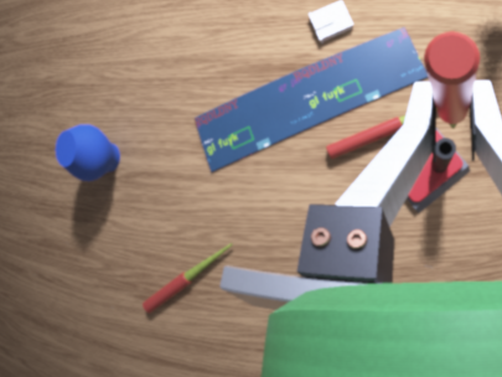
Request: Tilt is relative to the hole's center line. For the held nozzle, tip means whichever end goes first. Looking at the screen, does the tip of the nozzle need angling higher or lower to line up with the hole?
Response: Lower
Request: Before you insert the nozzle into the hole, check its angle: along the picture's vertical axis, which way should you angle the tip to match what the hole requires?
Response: Down
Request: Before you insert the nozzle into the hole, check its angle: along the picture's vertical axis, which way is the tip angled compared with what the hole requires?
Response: Up
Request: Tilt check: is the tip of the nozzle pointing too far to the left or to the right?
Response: right
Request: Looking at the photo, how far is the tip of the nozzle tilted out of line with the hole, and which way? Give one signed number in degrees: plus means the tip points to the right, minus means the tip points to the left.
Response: 6°
